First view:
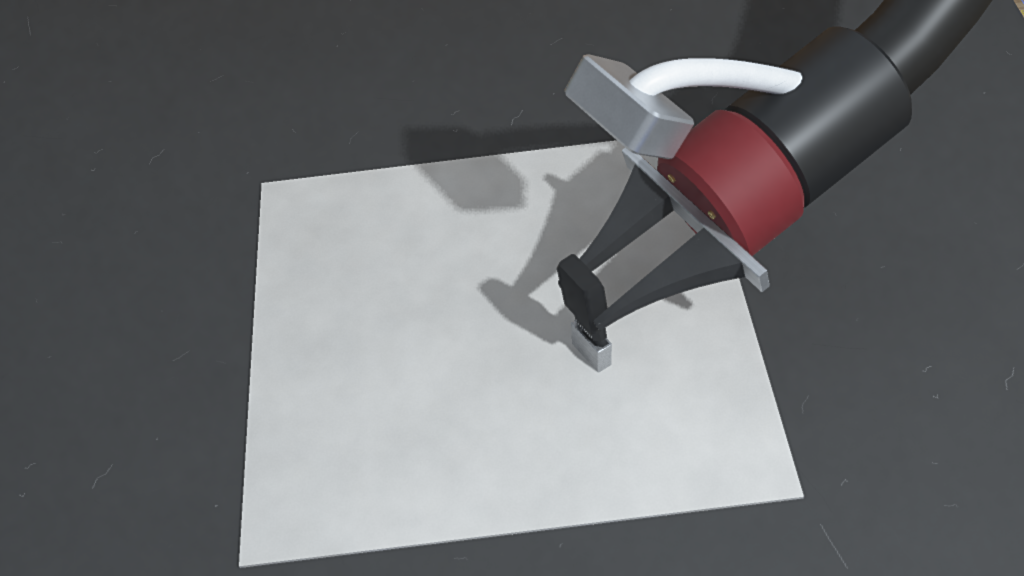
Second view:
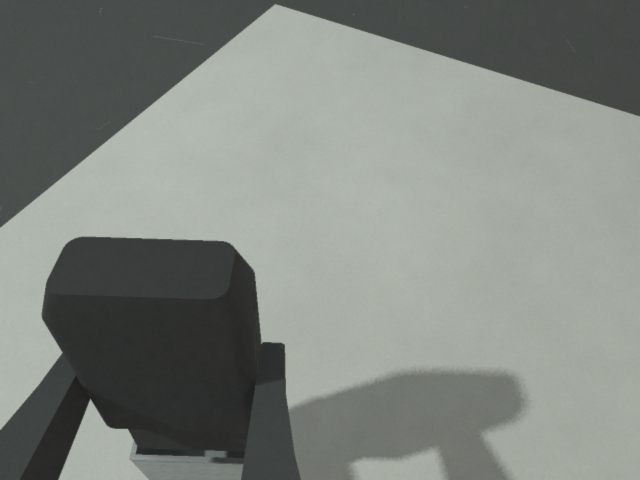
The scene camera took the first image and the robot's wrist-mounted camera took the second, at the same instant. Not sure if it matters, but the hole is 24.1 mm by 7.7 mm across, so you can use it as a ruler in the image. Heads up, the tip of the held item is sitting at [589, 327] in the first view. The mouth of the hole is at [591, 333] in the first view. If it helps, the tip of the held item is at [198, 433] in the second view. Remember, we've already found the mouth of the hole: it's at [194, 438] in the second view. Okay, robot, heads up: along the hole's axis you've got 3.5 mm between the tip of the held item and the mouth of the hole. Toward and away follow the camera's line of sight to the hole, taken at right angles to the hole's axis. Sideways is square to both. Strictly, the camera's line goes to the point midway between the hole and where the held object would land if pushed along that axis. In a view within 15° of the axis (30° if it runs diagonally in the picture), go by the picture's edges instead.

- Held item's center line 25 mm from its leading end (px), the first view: [584, 303]
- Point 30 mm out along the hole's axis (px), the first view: [590, 300]
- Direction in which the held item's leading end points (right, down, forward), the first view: [0.16, 0.57, 0.81]
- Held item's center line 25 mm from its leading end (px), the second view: [178, 373]
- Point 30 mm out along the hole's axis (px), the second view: [164, 383]
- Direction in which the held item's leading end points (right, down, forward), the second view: [-0.02, 0.70, 0.71]
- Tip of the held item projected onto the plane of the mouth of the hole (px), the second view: [200, 438]
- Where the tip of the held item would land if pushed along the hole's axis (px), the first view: [589, 331]
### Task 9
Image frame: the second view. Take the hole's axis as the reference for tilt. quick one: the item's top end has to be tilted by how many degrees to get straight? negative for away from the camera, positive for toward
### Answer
+5°
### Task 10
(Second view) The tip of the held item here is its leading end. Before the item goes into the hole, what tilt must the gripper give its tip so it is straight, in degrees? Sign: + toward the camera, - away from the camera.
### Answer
-5°
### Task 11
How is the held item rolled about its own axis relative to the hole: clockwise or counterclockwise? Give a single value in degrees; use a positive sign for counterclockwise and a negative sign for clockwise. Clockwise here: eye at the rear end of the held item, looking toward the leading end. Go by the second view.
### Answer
0
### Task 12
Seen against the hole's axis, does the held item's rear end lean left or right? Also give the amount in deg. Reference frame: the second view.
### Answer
4 degrees right
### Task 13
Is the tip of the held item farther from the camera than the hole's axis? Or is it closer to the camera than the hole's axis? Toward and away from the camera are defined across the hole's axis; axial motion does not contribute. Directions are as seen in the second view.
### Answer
Closer
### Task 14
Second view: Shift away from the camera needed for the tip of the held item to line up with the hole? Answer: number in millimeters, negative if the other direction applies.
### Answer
0.9
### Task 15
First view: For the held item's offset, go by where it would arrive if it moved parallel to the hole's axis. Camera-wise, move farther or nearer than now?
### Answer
Nearer
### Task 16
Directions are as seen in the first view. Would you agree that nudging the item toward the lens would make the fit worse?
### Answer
No
